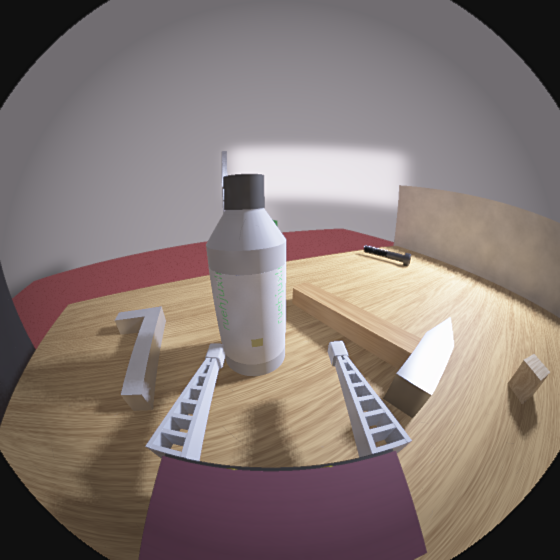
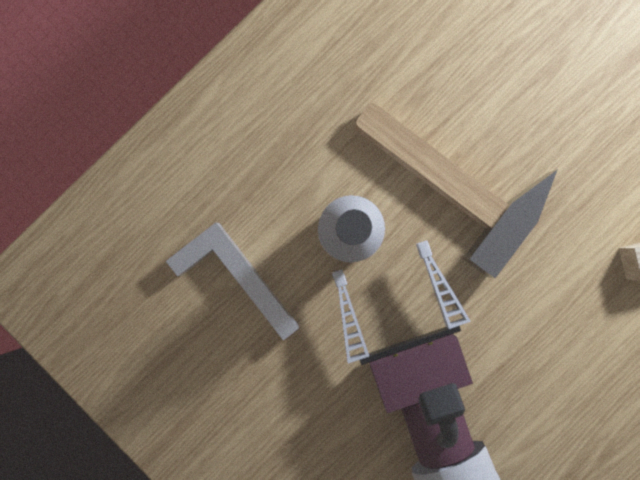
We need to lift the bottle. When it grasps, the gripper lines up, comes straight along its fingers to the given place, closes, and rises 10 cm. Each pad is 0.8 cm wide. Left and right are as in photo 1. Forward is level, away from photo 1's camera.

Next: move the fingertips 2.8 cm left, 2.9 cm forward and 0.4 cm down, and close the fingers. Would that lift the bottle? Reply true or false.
true
